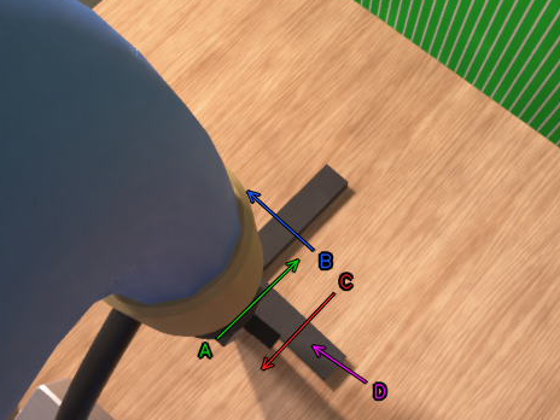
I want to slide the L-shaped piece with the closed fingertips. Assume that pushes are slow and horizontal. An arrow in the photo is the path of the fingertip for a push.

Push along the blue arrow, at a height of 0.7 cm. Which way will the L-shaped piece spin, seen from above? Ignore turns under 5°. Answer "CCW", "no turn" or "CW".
CCW
